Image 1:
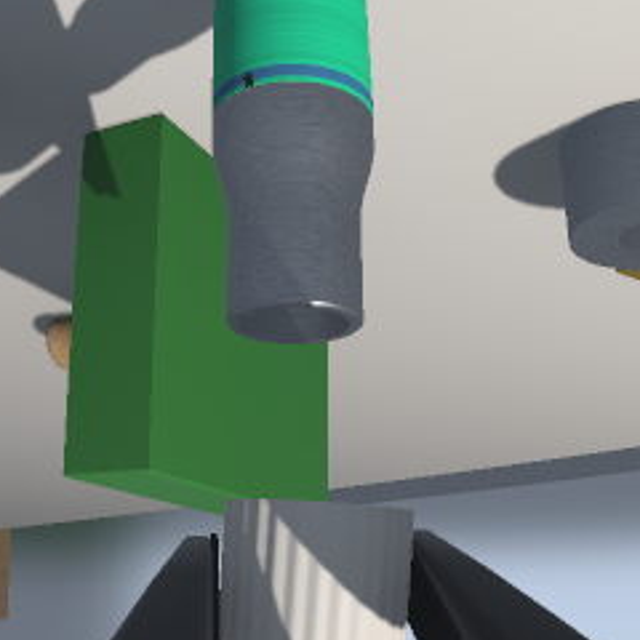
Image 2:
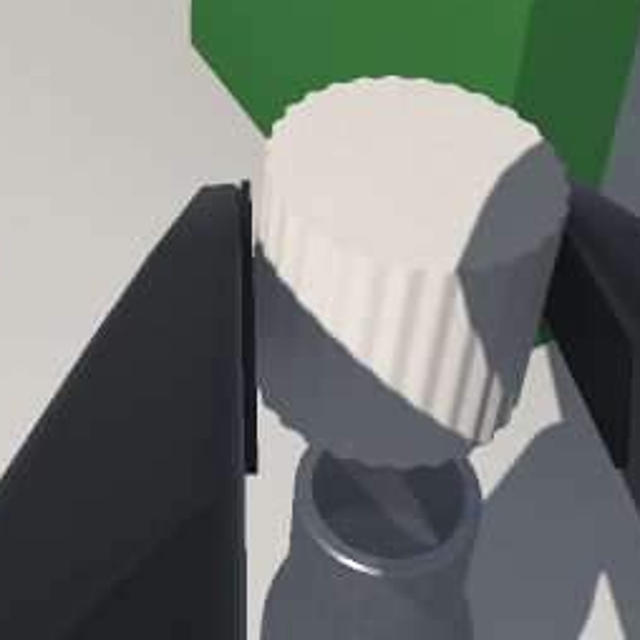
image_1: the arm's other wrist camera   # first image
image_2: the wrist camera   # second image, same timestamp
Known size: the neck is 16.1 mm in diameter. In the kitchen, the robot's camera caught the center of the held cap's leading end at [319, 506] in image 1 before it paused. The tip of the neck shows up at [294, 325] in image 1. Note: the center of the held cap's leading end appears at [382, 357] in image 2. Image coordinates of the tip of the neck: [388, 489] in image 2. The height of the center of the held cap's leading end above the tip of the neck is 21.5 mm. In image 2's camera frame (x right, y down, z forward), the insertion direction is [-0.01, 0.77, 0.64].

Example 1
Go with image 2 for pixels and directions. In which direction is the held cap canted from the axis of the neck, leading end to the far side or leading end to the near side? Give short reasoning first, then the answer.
If it were straight, the held cap would be seen about 39° from end-on
It's seen about 44° from end-on
Its rear end leans 44 - 39 = 5° to the far side, so its leading end points to the near side
So: Near side
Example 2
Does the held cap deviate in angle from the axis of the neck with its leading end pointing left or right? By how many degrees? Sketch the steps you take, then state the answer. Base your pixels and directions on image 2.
Leading end at [382, 357]
10 mm back along its center line: [399, 259]
If it were straight, that would be at [394, 268]
The difference has a component of 4.2 px right
At about 14.26 px/mm, that's 4.2 / 14.26 = 0.3 mm
Its rear end leans asin(0.3 / 10) = 2° that way, so its leading end points left
So: Left, 2 deg
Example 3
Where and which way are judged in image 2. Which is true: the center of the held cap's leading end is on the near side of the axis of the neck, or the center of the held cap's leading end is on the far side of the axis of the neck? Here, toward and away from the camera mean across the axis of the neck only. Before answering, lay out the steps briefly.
Image 2: leading end at [382, 357], neck at [388, 489]
Image 1: leading end at [319, 506], neck at [294, 325]
Let g be the gap along the axis, d the offset away from image 2's camera, and s the offset to the right in image 2
s ≈ -1.9 mm
In image 2 it looks 9.2 mm out along the axis: 0.56 g + 0.83 d + 0.01 s = 9.2
In image 1 it looks 19.7 mm out along the axis: 0.95 g + 0.29 d - 0.08 s = 19.7
Solving: g = 21.6 mm, d = -3.5 mm
So: Near side
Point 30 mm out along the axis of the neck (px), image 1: [293, 584]
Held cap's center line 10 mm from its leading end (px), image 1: [313, 597]
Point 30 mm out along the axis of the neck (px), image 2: [424, 251]
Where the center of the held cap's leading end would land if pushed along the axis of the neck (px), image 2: [360, 519]
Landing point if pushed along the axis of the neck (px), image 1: [319, 317]
